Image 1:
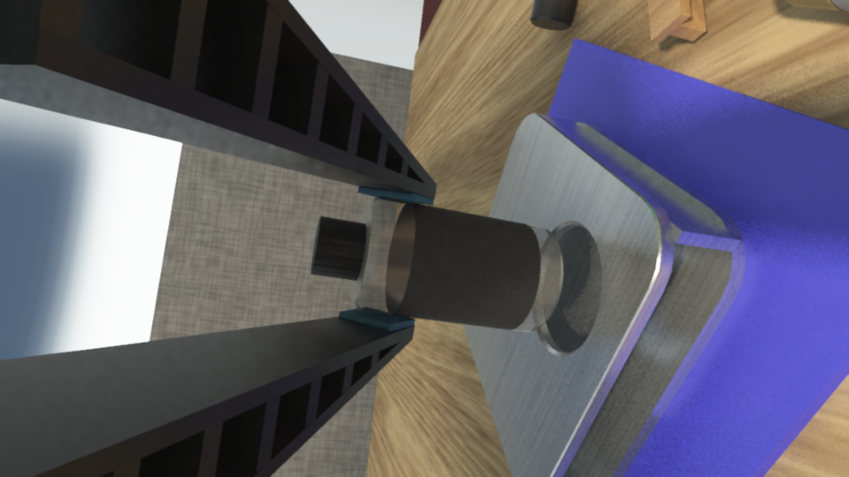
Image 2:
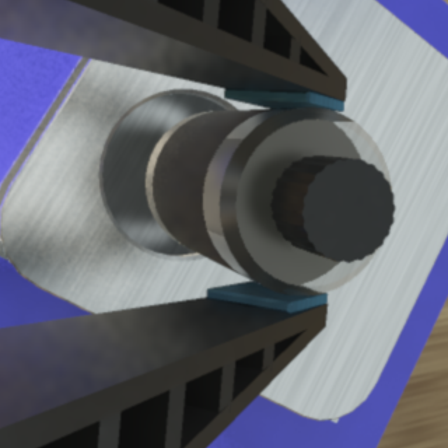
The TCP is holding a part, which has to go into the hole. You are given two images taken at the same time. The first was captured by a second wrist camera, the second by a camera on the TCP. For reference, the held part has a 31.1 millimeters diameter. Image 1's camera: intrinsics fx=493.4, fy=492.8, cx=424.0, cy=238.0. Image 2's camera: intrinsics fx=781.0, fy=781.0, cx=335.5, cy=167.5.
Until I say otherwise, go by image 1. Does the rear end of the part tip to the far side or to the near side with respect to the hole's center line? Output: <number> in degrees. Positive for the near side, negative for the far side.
+2
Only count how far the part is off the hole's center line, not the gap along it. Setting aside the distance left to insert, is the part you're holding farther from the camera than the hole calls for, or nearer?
Farther
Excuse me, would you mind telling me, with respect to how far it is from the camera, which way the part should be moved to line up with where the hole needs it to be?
Nearer the camera
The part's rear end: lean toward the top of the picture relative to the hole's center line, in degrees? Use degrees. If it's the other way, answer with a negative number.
+2
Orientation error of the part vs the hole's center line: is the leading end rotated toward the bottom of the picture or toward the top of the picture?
Down
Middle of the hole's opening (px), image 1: [562, 287]
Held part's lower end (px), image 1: [538, 279]
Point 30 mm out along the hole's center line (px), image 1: [464, 275]
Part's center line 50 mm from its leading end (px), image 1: [372, 253]
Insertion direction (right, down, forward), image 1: [0.96, 0.13, 0.23]
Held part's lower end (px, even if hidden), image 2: [213, 181]
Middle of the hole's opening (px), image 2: [187, 175]
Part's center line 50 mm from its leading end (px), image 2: [307, 201]
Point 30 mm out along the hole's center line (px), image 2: [234, 179]
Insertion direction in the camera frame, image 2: [-0.47, -0.02, 0.88]
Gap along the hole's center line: 6 mm
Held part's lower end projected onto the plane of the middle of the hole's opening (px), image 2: [205, 180]
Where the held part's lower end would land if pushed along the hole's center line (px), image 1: [555, 282]
